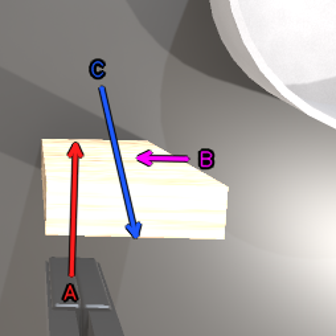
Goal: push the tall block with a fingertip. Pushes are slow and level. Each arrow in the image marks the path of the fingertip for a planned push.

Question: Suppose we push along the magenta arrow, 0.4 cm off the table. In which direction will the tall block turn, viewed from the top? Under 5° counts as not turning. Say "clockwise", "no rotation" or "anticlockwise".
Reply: no rotation
